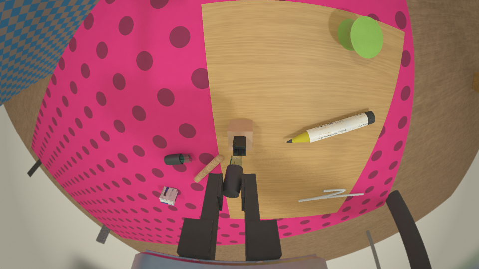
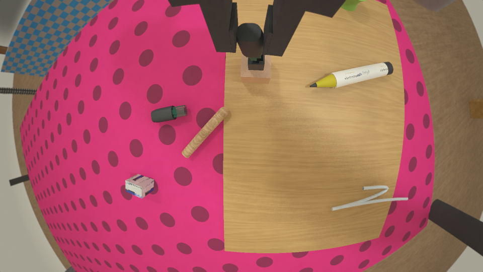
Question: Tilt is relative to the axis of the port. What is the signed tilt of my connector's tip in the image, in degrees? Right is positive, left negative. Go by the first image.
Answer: 3°
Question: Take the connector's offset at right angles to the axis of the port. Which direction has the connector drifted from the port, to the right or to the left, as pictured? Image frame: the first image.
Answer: It has drifted to the left.
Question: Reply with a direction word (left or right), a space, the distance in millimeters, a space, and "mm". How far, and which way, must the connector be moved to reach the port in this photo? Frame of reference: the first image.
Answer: right 1.8 mm
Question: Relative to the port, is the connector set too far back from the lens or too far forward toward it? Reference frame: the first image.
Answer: Too far back from the lens, 1.5 mm.
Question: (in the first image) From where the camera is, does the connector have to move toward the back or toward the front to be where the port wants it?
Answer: front
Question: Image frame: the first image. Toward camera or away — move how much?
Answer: 1.5 mm toward the camera.
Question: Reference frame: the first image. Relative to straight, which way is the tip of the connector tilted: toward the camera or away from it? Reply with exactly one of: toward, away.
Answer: toward
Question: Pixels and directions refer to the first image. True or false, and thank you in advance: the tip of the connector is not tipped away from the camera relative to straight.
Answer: True
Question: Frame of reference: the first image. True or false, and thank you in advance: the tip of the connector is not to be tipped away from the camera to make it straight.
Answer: False
